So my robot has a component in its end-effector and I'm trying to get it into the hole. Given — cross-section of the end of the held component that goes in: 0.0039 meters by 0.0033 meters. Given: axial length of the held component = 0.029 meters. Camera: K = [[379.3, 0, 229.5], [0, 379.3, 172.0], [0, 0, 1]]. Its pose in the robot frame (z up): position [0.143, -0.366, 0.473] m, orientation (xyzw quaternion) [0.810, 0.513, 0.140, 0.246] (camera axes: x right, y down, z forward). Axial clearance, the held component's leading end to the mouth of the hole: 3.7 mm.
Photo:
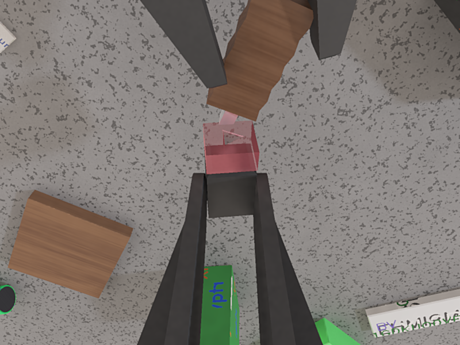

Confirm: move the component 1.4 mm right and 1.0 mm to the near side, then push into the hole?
Not yet. Tilt the component's rear end 21° left, pivoting on its tip. Turn it 10° counterclockwise, as seen from its rear end. Then make that move, and slide it straight in.
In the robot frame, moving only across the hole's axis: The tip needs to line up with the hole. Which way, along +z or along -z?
+z
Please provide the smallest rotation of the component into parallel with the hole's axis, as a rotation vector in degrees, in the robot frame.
[5, -1, 20]
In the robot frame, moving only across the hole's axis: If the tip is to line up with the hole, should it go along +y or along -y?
+y
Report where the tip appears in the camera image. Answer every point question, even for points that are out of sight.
[223, 121]
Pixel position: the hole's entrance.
[230, 137]
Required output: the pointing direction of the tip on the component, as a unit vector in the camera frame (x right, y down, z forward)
[-0.37, 0.64, 0.68]
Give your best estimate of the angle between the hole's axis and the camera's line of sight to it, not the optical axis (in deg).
48°
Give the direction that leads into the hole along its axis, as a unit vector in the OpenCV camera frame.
[-0.02, 0.68, 0.73]
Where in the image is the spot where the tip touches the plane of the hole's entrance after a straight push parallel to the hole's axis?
[223, 134]
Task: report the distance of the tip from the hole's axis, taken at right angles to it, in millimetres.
1.7 mm
